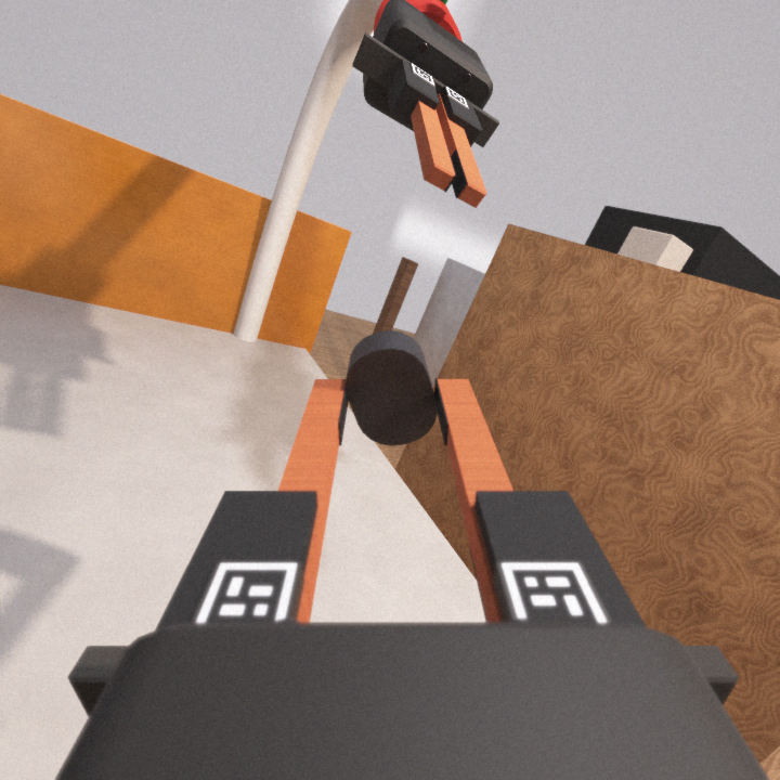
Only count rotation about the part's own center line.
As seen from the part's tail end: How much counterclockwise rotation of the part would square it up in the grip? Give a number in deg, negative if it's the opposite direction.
-17
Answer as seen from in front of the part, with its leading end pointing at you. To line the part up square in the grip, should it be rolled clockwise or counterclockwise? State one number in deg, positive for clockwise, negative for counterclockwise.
-17
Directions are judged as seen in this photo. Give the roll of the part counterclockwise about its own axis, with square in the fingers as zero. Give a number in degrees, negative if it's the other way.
17
